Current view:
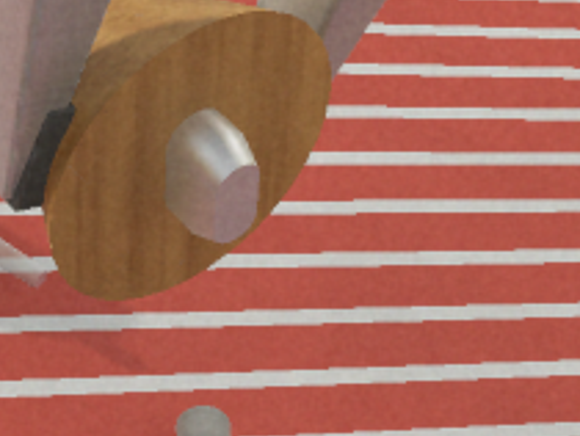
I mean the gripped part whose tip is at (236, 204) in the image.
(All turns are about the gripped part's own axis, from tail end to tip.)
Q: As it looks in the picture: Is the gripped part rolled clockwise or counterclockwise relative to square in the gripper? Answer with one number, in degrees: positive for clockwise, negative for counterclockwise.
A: -20
